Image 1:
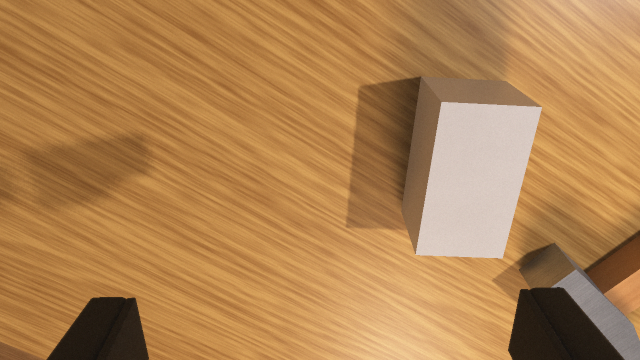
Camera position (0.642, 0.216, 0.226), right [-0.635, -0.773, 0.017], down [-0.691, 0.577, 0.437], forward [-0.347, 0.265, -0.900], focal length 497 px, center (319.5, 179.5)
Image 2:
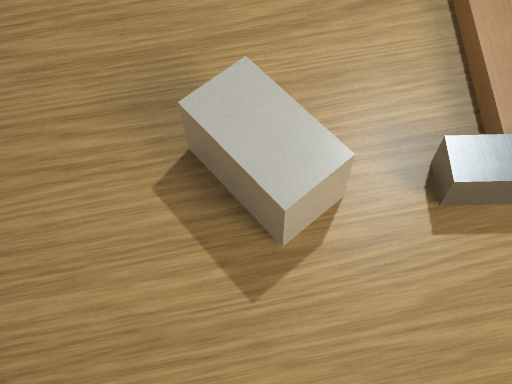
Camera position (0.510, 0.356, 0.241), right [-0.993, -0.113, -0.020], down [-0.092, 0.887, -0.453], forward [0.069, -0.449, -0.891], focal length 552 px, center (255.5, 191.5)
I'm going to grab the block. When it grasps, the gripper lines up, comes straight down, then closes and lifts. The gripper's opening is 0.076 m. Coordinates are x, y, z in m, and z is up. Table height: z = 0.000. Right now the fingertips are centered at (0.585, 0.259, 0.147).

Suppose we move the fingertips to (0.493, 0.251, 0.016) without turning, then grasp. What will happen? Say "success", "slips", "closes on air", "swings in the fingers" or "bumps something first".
slips
